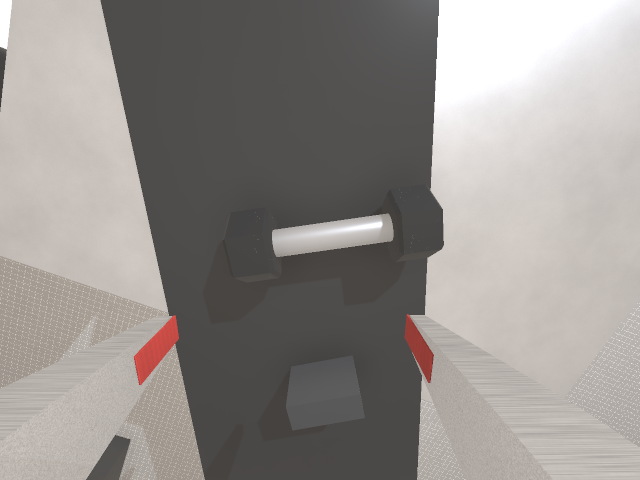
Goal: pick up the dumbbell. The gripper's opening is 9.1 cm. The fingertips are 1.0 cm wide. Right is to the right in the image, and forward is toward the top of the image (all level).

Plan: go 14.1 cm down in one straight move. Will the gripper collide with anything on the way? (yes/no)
yes
